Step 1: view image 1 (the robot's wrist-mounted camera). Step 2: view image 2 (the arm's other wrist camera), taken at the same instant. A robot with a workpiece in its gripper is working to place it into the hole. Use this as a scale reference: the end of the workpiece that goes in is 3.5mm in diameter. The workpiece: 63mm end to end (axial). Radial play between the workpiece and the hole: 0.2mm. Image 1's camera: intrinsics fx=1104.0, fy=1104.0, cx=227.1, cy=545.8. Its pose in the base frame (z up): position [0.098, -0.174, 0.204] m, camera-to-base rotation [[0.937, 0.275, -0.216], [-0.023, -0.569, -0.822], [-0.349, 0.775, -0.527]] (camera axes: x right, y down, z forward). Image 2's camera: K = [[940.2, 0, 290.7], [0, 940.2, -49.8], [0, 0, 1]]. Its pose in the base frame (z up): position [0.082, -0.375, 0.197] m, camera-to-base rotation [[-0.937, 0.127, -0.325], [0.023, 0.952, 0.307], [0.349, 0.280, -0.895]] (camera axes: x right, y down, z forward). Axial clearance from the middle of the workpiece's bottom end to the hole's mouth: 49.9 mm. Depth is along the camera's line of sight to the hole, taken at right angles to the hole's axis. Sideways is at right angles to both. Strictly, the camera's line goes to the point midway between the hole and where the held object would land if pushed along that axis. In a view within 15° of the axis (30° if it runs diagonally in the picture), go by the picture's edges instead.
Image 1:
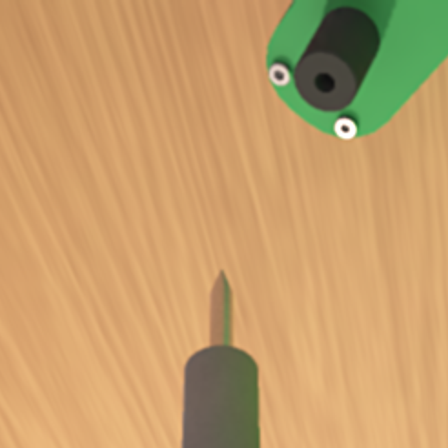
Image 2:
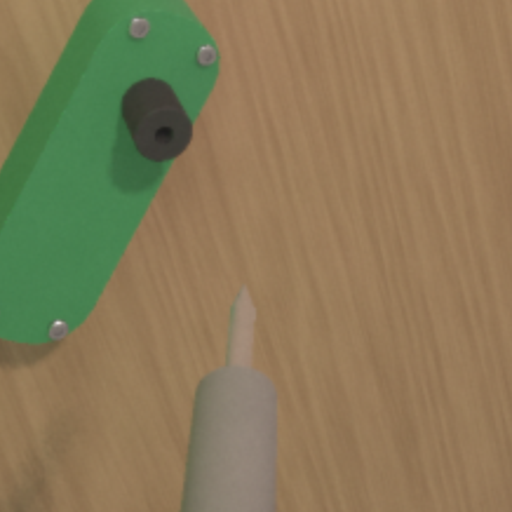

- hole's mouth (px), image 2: (164, 135)
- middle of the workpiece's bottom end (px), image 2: (244, 286)
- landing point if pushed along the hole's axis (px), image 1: (322, 86)
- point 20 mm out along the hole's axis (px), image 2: (190, 187)
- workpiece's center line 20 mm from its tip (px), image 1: (221, 366)
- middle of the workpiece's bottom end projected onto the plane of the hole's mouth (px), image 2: (166, 132)
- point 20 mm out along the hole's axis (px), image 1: (287, 150)
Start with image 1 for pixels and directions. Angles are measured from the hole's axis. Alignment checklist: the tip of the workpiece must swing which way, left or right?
right
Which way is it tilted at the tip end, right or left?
left
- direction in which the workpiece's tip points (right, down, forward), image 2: [0.00, -0.33, 0.95]
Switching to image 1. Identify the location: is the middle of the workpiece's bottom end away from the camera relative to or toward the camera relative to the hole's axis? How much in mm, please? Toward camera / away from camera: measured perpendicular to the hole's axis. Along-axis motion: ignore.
0.8 mm away
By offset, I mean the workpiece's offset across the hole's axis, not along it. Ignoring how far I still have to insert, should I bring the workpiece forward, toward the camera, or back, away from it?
I should bring it forward.
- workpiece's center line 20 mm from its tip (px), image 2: (236, 391)
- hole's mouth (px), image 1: (324, 82)
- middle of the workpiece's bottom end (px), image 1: (221, 270)
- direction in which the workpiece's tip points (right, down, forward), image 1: [0.00, -0.81, 0.59]
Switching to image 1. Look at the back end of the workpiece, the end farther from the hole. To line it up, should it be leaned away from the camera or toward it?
Away
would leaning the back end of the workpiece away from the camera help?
yes
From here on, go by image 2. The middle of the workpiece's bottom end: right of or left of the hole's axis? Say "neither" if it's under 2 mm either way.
neither
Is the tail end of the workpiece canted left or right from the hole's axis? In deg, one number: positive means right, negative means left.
-20
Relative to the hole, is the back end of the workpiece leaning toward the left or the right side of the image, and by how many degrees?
Toward the left side, 20 degrees
